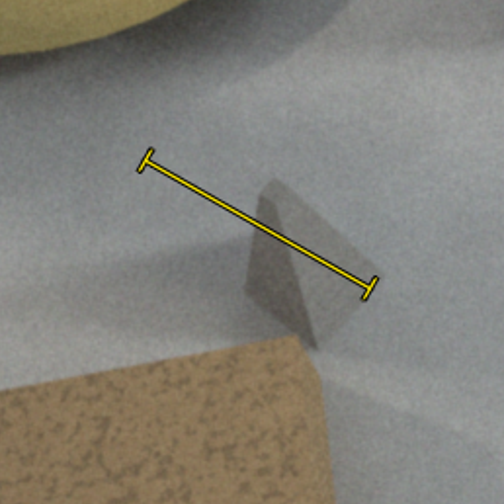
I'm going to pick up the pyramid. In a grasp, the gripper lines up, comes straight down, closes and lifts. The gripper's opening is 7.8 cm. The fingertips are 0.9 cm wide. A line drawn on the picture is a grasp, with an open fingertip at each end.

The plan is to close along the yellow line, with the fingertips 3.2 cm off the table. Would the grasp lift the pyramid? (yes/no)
yes
